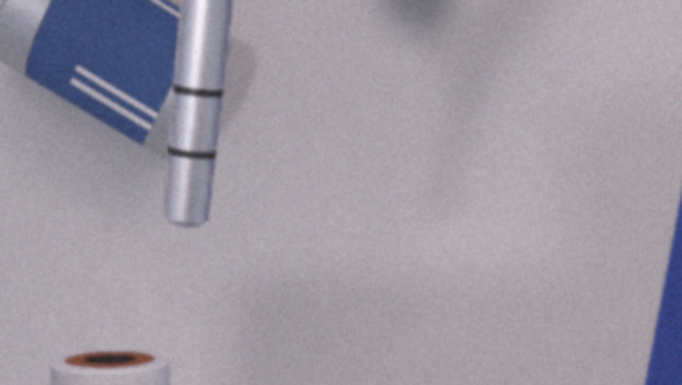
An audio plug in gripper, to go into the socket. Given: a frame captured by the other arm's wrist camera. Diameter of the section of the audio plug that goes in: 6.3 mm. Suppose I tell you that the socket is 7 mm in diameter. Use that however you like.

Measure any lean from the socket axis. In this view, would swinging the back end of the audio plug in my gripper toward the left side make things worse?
No
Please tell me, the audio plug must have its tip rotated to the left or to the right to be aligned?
To the right.
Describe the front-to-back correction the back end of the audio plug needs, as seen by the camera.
Leaning away from the camera
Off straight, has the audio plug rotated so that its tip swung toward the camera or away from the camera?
Away from the camera
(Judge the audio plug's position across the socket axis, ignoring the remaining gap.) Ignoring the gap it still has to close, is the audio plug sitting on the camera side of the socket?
No
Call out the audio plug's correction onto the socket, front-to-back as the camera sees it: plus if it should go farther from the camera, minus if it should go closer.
-4.3 mm
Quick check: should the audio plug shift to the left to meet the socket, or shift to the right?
It should shift to the left.
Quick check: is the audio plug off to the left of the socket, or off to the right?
It's off to the right.
